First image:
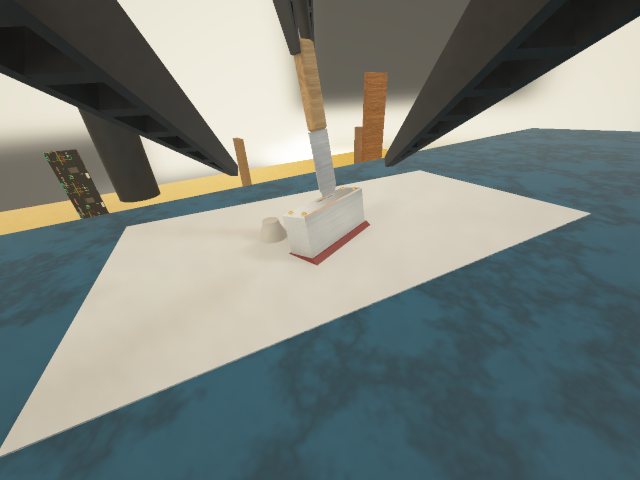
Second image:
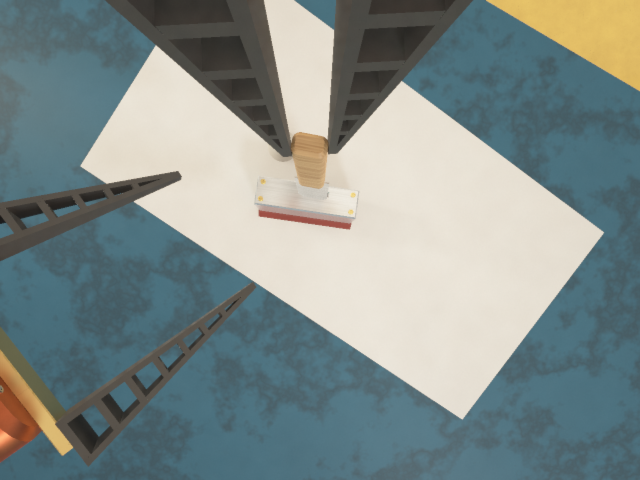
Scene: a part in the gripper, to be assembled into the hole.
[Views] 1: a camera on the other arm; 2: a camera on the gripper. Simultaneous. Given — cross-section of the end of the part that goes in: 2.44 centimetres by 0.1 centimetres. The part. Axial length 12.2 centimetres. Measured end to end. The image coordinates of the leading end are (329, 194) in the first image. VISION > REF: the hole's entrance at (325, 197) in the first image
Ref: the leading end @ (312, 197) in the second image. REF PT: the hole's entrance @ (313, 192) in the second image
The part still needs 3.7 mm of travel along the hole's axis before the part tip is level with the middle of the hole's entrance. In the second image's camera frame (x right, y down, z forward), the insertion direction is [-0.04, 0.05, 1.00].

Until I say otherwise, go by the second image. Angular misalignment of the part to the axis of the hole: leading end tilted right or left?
right
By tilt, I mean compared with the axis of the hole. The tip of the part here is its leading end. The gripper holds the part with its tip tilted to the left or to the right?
The tip is tilted to the right.
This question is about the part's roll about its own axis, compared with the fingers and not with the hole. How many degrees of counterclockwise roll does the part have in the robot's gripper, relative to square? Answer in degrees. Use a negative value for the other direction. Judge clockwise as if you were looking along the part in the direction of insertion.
-14
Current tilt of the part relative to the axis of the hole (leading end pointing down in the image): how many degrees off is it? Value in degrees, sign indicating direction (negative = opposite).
1
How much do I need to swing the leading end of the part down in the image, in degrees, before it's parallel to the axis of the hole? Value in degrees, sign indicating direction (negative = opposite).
-1
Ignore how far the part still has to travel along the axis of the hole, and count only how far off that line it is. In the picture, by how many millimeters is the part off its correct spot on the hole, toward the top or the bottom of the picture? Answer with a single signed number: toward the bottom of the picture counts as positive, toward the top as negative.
+5.6 mm
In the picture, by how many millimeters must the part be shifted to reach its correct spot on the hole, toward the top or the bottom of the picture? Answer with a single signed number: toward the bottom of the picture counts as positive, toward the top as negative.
-5.6 mm
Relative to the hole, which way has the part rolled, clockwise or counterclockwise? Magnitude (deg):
clockwise, 3°
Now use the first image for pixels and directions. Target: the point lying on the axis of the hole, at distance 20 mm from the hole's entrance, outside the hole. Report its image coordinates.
(322, 177)
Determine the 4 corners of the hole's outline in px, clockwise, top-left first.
(315, 201), (331, 194), (334, 194), (318, 202)
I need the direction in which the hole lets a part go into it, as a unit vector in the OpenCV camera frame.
[0.16, 0.90, 0.41]
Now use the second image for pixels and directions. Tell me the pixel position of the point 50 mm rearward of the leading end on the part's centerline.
(312, 183)
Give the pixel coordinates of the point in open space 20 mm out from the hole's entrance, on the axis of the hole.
(314, 187)
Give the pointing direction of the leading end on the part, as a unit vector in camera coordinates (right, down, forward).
[-0.01, 0.07, 1.00]
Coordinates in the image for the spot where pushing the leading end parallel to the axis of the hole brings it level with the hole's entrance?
(312, 198)
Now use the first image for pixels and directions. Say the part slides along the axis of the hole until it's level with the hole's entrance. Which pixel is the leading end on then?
(329, 198)
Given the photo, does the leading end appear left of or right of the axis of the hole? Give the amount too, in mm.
right, 4.4 mm
